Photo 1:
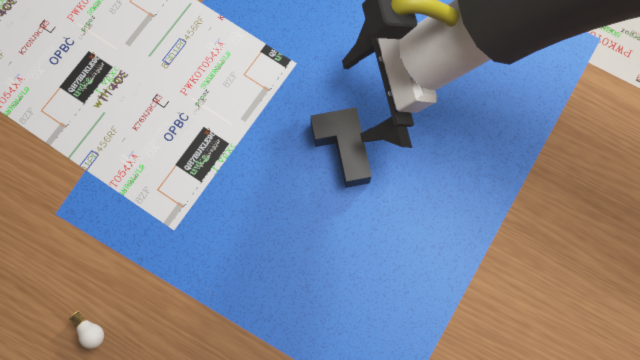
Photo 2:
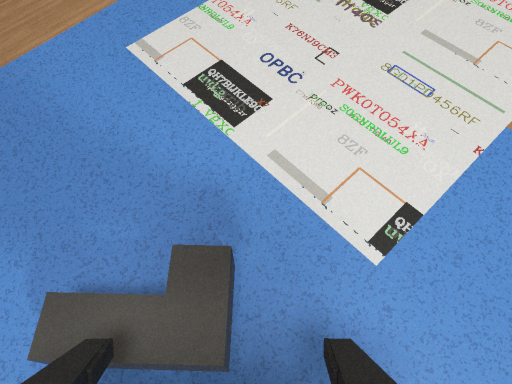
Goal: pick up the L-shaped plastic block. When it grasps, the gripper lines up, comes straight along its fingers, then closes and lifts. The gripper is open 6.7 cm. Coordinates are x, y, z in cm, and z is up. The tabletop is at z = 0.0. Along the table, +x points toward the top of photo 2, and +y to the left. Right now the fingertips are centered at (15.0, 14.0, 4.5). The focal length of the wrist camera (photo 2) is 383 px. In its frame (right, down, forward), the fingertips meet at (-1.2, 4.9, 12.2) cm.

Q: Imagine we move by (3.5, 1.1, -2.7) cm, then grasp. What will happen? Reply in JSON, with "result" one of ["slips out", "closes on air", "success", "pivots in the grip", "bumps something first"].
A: {"result": "success"}
